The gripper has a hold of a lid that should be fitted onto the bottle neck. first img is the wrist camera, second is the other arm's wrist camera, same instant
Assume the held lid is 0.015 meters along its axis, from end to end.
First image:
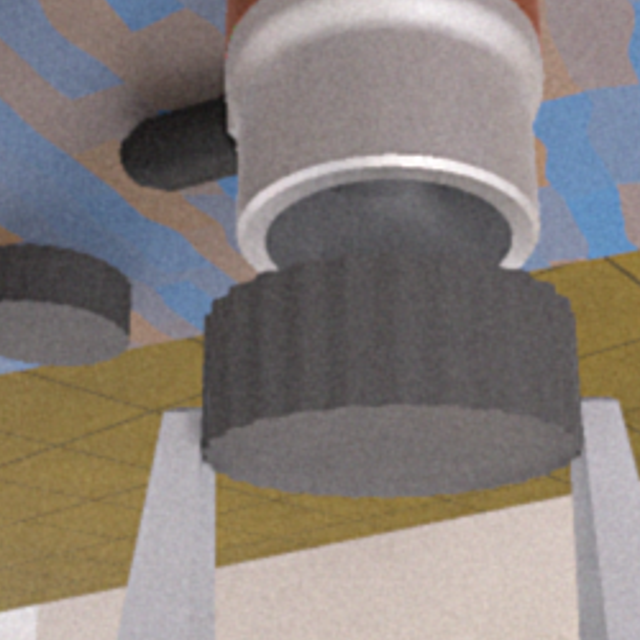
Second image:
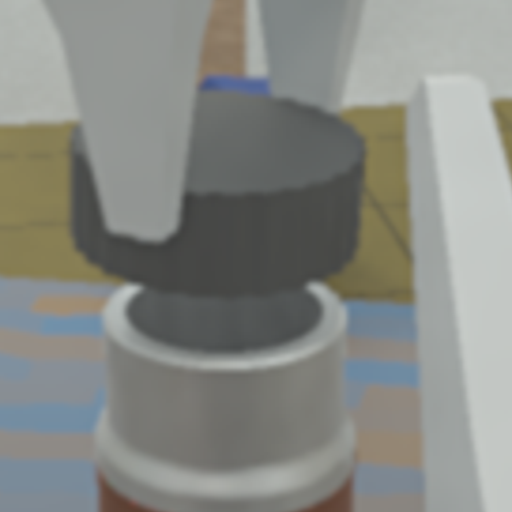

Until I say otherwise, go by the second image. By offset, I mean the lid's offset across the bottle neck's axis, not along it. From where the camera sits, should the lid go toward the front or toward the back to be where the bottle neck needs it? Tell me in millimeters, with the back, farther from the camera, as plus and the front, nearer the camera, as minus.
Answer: -0.7 mm
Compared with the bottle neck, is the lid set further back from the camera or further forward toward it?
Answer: Further back
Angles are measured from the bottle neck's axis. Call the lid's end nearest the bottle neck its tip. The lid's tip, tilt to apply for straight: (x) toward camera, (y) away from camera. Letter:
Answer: x
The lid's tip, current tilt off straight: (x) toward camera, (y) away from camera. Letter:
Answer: y
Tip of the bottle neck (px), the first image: (389, 246)
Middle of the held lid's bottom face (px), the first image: (390, 331)
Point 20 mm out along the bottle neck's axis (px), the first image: (393, 405)
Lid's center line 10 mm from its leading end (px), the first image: (392, 415)
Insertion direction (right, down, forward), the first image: [-0.03, -0.96, 0.29]
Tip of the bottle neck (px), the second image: (224, 308)
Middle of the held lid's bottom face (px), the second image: (214, 234)
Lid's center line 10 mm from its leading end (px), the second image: (216, 170)
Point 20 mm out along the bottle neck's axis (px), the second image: (223, 181)
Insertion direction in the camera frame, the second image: [0.03, 0.94, 0.35]
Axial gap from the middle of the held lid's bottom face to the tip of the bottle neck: 11.5 mm
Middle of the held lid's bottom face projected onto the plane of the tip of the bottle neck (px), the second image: (214, 306)
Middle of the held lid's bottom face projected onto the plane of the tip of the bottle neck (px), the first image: (387, 240)
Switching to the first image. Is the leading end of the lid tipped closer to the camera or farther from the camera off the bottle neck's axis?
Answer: Closer
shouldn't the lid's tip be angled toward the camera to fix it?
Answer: no
